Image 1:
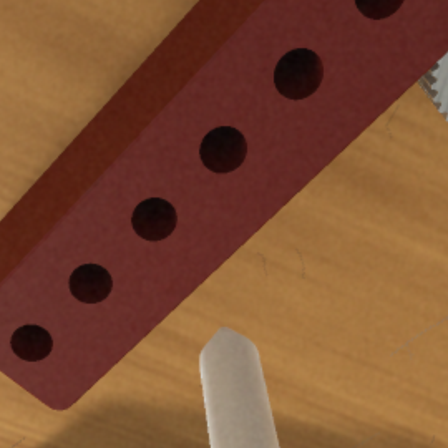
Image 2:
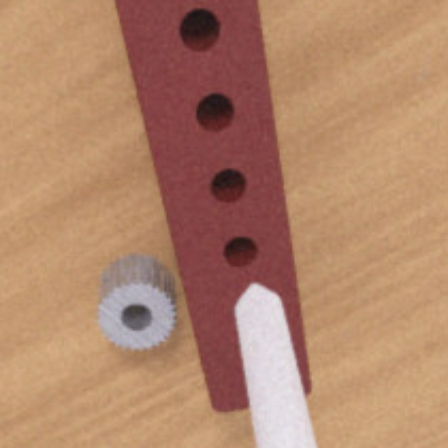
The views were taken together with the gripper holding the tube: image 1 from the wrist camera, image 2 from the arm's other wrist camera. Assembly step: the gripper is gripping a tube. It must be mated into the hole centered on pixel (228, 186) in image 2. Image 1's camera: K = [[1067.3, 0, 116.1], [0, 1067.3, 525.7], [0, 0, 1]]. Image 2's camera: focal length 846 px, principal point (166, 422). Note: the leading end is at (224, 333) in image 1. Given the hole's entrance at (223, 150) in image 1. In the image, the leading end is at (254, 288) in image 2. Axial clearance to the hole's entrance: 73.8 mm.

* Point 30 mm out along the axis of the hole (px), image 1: (237, 204)
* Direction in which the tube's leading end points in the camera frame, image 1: [-0.01, -0.64, 0.77]
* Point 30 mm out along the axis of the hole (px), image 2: (237, 232)
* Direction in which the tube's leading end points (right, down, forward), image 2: [-0.02, -0.63, 0.78]
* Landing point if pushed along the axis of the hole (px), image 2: (228, 159)
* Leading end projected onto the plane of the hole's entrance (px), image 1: (192, 171)
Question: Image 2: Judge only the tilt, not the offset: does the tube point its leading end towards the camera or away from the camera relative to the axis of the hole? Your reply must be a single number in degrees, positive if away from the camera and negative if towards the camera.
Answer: 0
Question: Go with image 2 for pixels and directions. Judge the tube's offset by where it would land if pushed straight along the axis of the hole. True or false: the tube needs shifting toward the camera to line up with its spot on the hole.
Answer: False
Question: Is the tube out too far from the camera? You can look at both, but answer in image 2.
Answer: No
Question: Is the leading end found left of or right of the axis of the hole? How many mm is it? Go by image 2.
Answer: 1.6 mm right
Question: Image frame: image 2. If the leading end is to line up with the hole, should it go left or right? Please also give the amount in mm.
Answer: 1.6 mm left
